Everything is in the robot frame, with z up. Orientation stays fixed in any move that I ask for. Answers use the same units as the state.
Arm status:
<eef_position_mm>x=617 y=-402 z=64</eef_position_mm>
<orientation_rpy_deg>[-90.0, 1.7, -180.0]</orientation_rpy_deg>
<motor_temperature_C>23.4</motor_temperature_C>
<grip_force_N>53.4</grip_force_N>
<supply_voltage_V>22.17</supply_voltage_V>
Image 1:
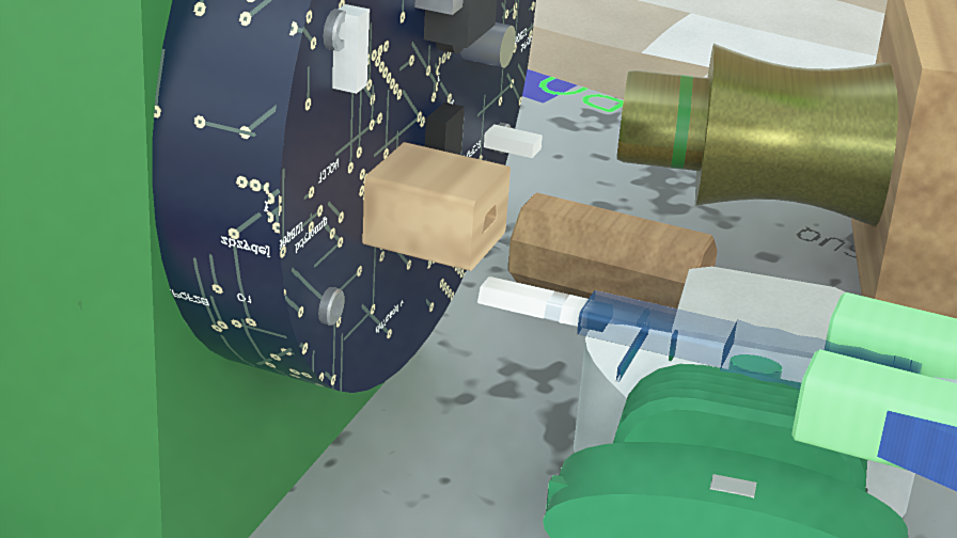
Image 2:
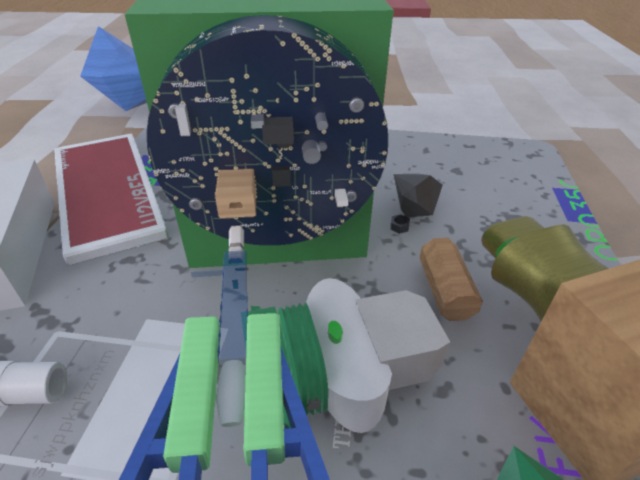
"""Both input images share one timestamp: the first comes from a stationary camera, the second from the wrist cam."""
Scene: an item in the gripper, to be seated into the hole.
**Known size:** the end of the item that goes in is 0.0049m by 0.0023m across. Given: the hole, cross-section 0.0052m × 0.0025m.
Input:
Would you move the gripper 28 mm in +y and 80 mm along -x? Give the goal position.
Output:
x=537 y=-374 z=64
